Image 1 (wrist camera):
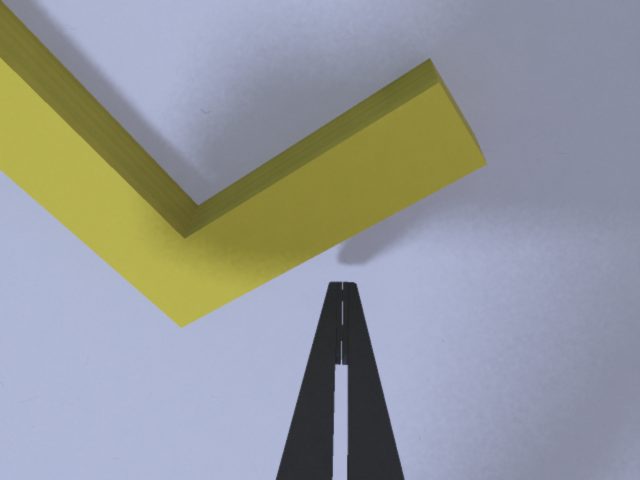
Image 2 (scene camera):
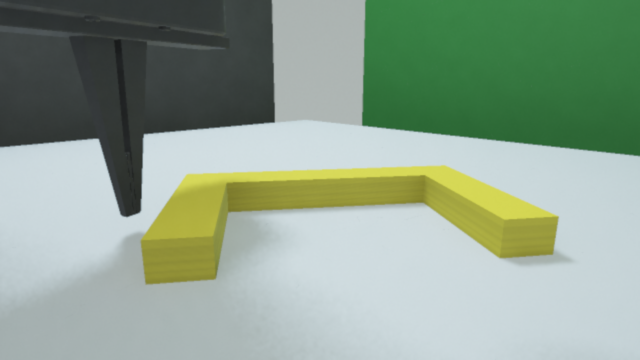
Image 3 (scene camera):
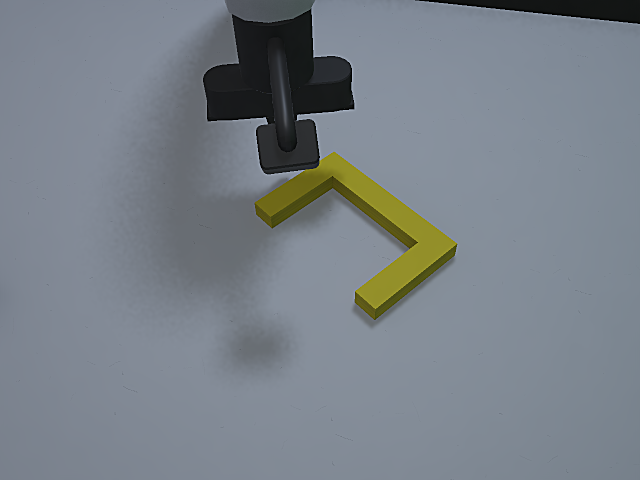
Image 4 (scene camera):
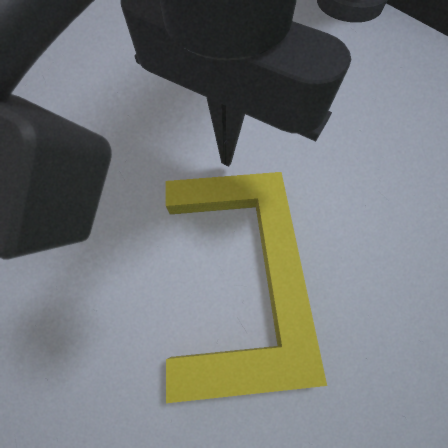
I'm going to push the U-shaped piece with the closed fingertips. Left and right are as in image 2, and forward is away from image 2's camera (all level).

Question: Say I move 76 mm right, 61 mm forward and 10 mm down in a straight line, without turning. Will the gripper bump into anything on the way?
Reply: Yes.
